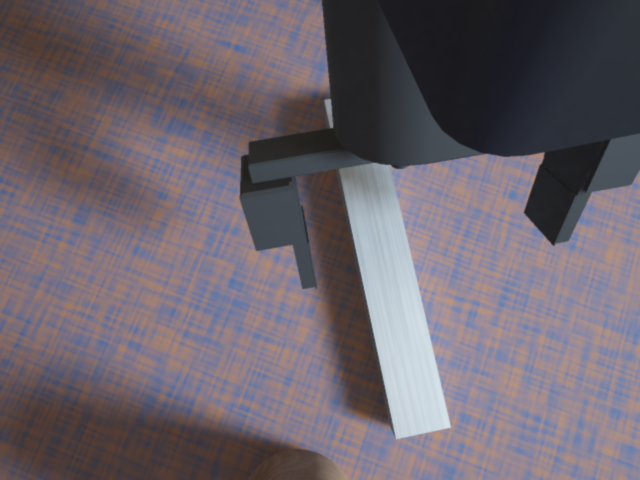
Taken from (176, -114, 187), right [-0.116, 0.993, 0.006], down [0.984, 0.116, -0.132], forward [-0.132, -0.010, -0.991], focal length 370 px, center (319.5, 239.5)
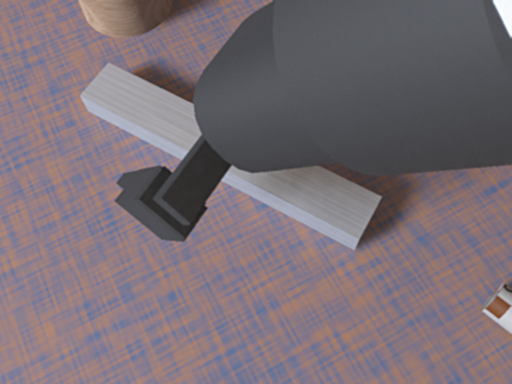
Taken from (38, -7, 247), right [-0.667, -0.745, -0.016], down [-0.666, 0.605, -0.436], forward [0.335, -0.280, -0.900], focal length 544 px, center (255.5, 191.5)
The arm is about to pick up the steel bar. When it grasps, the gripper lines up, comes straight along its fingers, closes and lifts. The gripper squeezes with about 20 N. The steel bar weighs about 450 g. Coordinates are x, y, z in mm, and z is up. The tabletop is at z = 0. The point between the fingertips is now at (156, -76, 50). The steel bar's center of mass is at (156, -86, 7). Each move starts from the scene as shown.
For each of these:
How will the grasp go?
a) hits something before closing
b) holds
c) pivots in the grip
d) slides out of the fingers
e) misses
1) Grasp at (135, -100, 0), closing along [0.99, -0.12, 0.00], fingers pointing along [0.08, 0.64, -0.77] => a
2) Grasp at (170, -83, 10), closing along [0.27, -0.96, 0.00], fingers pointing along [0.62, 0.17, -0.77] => b
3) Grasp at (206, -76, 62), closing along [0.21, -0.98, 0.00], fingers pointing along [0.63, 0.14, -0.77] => e
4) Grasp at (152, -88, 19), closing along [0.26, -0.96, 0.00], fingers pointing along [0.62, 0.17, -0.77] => b
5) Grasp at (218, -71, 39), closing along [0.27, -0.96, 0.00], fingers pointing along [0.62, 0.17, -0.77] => e
